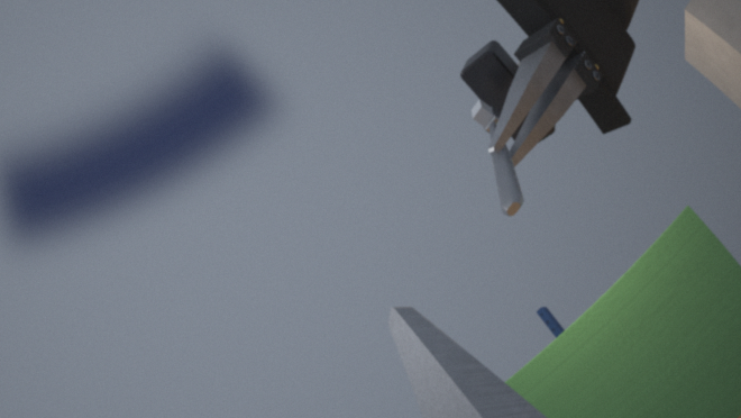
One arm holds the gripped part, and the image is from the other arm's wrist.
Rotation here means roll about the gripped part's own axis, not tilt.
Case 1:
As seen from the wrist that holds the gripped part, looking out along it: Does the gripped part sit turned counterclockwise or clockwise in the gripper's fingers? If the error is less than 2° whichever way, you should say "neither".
clockwise
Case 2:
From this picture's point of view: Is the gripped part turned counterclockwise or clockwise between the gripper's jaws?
counterclockwise
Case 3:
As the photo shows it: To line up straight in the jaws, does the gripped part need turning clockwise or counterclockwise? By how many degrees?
13° clockwise
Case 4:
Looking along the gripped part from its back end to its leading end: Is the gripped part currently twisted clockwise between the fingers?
yes
